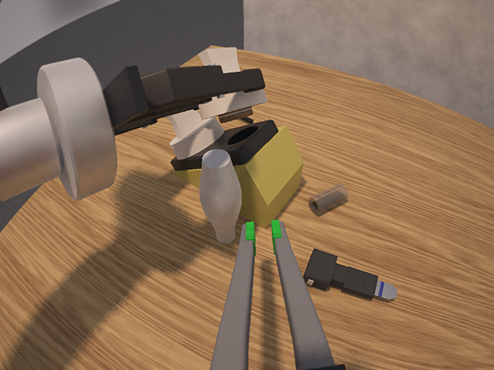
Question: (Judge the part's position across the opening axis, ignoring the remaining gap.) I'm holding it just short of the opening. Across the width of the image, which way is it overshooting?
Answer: To the right.
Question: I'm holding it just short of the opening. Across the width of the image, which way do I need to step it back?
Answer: To the left.
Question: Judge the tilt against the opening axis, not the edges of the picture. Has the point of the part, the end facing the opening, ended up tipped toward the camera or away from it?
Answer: Toward the camera
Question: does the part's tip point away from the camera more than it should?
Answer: no
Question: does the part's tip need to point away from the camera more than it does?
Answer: yes
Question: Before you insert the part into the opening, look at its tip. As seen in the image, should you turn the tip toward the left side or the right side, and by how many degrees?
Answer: The right side, 13 degrees
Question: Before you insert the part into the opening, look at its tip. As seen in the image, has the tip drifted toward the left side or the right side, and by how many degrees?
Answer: The left side, 13 degrees
